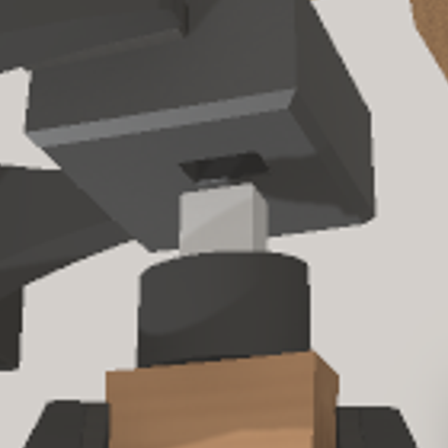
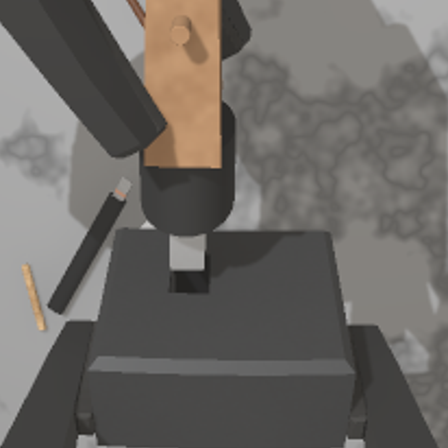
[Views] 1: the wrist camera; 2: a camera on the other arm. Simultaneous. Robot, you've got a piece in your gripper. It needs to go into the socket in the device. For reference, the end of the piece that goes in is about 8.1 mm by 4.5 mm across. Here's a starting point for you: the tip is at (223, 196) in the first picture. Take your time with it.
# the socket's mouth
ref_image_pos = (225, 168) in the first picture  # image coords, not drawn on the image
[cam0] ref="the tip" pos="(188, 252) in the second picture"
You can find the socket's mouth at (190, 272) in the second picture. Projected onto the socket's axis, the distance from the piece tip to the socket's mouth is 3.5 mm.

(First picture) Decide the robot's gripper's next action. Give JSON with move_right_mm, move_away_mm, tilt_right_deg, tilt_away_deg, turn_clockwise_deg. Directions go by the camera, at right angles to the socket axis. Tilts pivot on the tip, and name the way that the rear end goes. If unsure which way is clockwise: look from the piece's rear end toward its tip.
{"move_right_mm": 0.2, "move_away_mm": 0.2, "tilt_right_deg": 0, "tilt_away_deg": 0, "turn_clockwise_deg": 0}
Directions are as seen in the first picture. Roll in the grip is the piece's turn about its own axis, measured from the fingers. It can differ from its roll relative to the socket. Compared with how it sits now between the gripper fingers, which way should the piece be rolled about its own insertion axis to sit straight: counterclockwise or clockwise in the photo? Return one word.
clockwise
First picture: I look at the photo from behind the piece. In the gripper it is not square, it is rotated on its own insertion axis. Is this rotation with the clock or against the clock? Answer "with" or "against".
against
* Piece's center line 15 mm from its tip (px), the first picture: (222, 327)
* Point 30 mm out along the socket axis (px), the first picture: (222, 435)
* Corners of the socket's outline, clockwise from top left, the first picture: (179, 163), (256, 152), (271, 172), (196, 183)
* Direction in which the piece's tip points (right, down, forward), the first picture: [-0.01, -0.80, 0.60]
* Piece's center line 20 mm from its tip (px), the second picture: (187, 123)
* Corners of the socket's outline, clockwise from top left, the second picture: (173, 253), (209, 254), (208, 292), (170, 291)
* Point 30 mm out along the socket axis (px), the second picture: (188, 75)
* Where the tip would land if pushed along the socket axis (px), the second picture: (188, 272)
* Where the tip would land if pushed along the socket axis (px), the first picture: (224, 167)
